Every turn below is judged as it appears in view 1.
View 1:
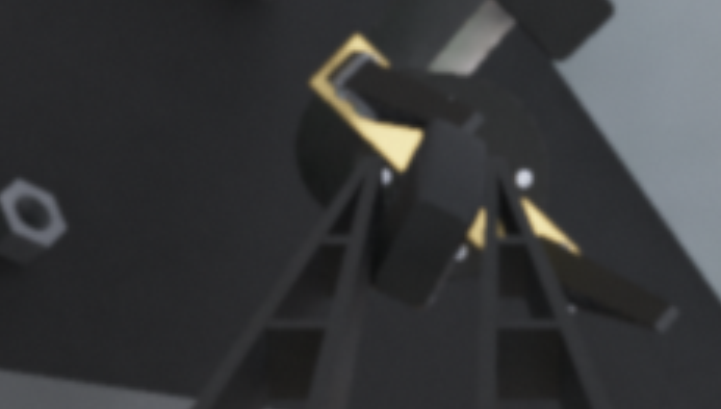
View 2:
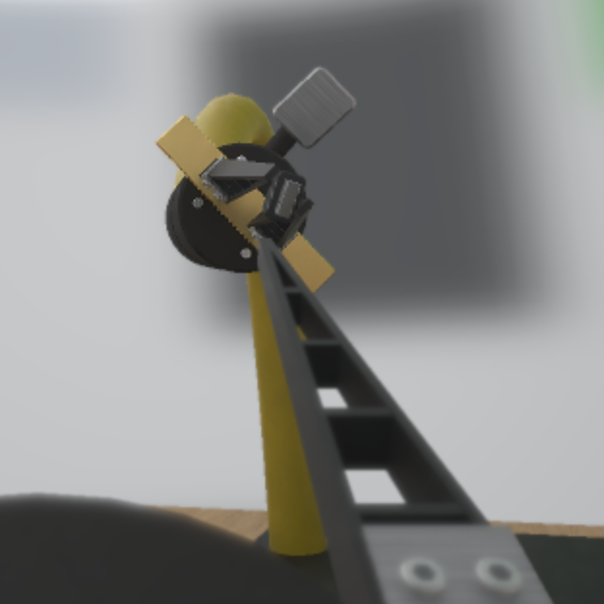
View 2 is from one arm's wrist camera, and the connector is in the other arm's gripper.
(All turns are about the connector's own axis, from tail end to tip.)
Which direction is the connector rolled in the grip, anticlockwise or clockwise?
Clockwise
